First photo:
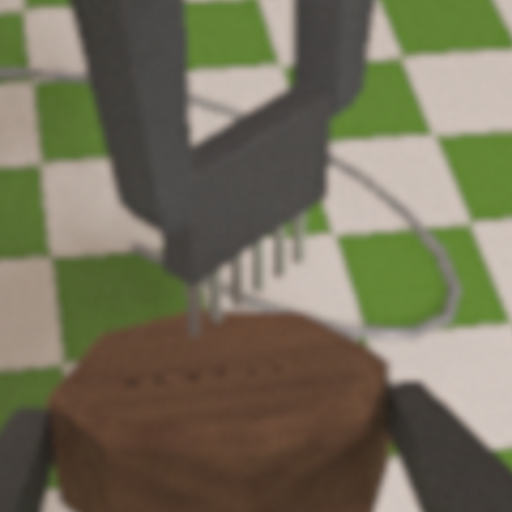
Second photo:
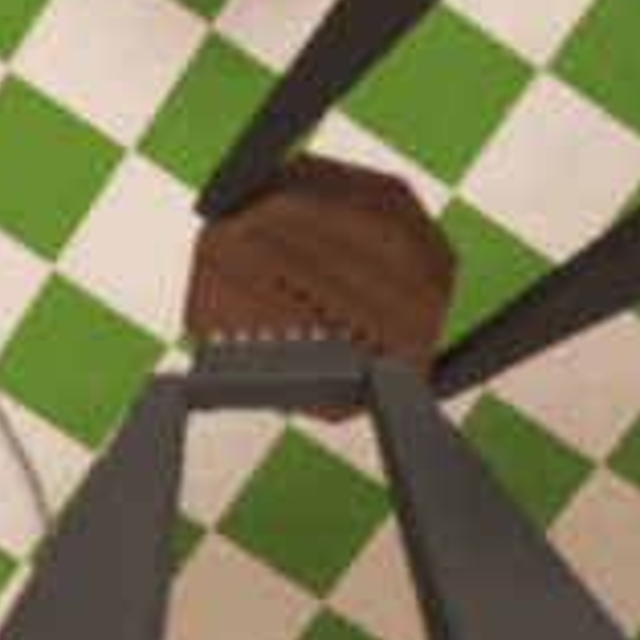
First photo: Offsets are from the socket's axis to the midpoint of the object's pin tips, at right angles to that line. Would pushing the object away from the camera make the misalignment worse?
Yes

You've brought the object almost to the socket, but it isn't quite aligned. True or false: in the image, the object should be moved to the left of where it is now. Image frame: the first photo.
True

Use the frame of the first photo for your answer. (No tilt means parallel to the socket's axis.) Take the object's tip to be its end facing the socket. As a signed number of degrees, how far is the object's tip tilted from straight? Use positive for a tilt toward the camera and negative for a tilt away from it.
-19°

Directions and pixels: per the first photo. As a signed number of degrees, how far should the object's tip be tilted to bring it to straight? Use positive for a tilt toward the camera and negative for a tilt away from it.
+19°

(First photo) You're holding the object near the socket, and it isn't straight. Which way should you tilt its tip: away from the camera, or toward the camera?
toward

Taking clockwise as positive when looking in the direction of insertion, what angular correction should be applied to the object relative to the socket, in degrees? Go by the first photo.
38°

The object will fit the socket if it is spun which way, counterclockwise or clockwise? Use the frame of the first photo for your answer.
clockwise
